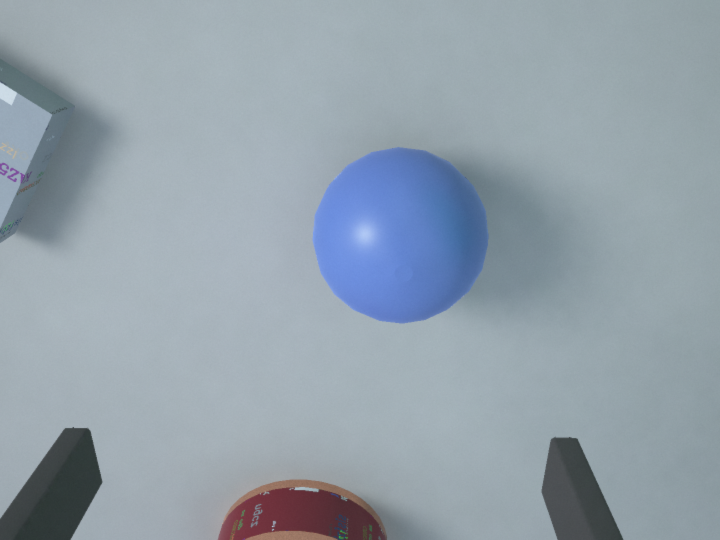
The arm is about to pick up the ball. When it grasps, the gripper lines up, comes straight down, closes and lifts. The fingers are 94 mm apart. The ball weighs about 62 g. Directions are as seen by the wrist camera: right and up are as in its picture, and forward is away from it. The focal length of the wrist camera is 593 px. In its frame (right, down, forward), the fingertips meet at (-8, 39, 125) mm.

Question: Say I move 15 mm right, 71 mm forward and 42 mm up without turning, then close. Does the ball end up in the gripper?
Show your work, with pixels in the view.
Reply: Open fingertips: (239, 260) and (522, 264)
Their height above the table: 35 mm
Way in: clear.
The fingers overlap it by 23 mm from their tips.
Width at the pads: 56 mm
Once gripped, the pads press on it about 10° from head-on.
Weight: about 62 g
Center of mass: (399, 236), 7 mm horizontally from the middle of where it's gripped
The pads can hold that.
Answer: Yes
